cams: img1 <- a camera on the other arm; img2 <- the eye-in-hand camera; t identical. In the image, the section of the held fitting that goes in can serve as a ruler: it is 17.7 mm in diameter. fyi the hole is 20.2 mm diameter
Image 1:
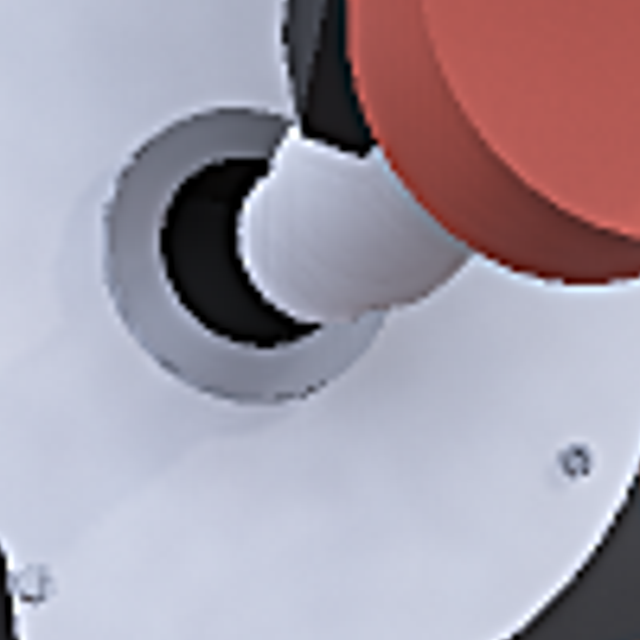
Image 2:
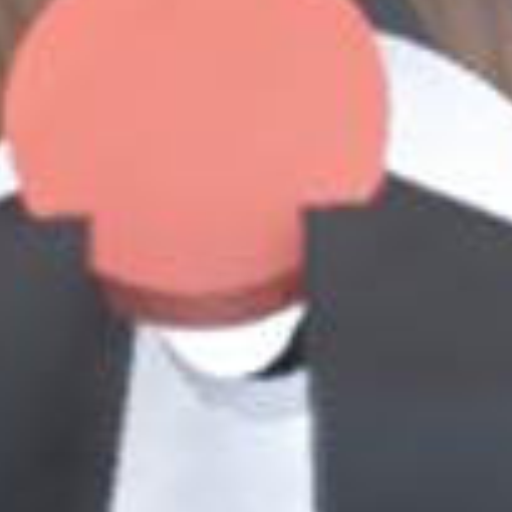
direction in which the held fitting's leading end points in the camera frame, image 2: [0.03, 0.35, 0.94]
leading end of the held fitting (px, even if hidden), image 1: [315, 245]
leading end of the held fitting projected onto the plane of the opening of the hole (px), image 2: [231, 322]
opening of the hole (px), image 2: [267, 311]
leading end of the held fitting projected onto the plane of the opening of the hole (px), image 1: [304, 253]

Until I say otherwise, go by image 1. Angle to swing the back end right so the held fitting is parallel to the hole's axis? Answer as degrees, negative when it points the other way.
0.5

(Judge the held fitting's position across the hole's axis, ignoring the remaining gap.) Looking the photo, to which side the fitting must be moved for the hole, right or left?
Left

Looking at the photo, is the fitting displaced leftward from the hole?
No
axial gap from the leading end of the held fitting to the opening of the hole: 3.5 mm
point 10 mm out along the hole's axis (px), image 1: [288, 227]
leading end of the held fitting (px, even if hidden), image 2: [230, 315]
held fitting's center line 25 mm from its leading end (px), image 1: [407, 178]
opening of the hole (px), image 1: [255, 252]
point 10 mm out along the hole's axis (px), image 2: [265, 291]
